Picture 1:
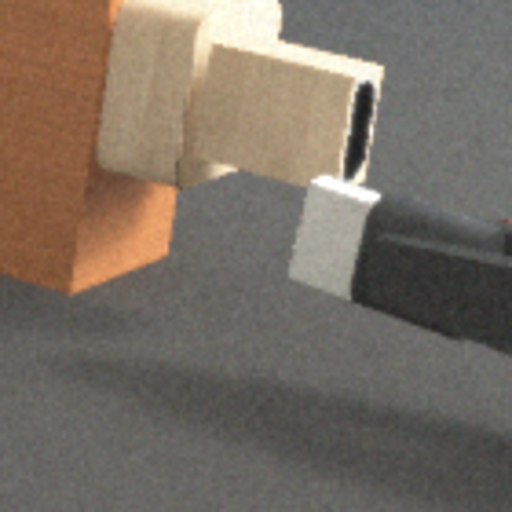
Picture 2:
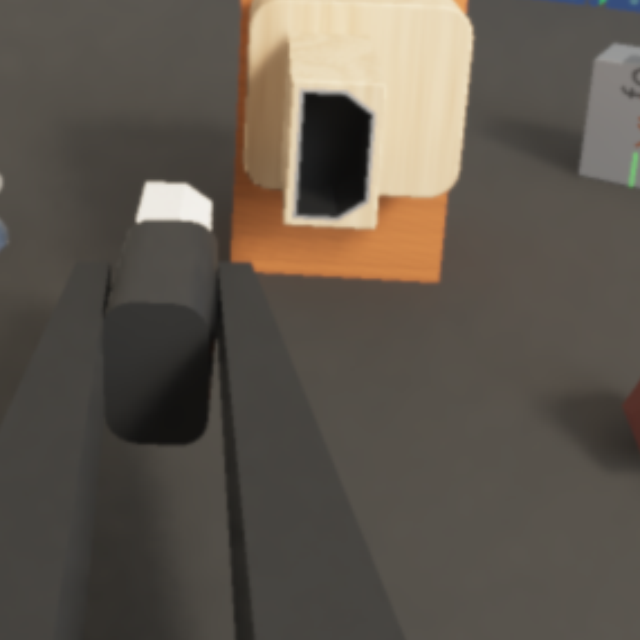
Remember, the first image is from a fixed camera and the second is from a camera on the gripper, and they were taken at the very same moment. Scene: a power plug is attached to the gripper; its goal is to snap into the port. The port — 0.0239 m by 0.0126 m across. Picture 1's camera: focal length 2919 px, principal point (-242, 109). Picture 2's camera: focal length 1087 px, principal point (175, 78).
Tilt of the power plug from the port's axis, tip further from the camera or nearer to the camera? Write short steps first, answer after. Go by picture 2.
If it were straight, the power plug would be seen about 25° from end-on
It's seen about 29° from end-on
Its back end leans 29 - 25 = 4° further from the camera, so its tip points nearer to the camera
So: nearer
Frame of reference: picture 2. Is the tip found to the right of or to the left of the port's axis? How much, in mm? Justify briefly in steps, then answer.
Tip at (179, 239), port at (334, 156)
Gap along the axis ≈ 3.0 mm
Pushed straight in, it lands at (180, 233)
Its miss has a component of 151.4 px to the left
Scale that way ≈ 5.43 px/mm
Offset = 151.4 / 5.43 = 27.9 mm
So: 27.9 mm left
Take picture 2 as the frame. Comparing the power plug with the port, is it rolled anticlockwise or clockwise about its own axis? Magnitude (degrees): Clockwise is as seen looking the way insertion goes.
1° anticlockwise
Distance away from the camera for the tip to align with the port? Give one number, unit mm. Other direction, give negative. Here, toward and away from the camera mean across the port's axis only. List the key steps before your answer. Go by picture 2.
Picture 2: tip at (179, 239), port at (334, 156)
Picture 1: tip at (309, 224), port at (359, 130)
Let g be the gap along the axis, d the offset away from picture 2's camera, and s the offset to the right in picture 2
s ≈ -27.9 mm
In picture 2 it looks 10.9 mm out along the axis: 0.35 g + 0.92 d + 0.19 s = 10.9
In picture 1 it looks -5.3 mm out along the axis: 0.93 g + 0.1 d + 0.35 s = -5.3
Solving: g = 3.0 mm, d = 16.5 mm
So: -16.5
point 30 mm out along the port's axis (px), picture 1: (481, 161)
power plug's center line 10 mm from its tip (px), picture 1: (350, 238)
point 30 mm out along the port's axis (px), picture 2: (345, 223)
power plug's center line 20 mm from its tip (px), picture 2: (169, 297)
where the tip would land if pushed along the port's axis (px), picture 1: (297, 220)
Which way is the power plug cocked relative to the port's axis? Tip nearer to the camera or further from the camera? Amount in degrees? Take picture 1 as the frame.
1° nearer
